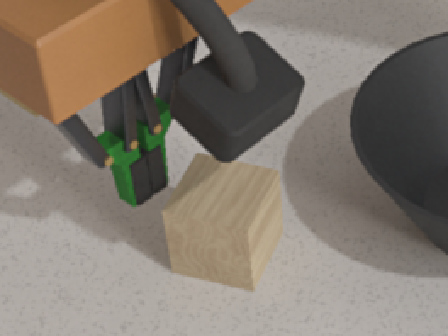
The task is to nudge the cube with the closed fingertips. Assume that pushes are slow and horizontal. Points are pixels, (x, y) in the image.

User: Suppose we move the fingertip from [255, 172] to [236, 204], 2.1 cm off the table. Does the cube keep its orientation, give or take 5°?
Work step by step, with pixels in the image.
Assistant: In the image, it goes mostly down.
The center of mass is at [225, 222].
The push's line passes through the center of mass.
Pushing down, through the center of mass, slides it with almost no turn.
Answer: Yes
